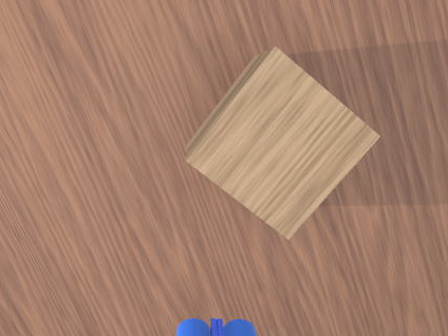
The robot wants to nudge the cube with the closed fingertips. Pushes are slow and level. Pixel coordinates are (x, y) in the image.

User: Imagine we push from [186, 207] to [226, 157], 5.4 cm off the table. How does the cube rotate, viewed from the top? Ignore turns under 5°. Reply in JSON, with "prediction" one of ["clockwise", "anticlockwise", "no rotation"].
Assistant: {"prediction": "clockwise"}
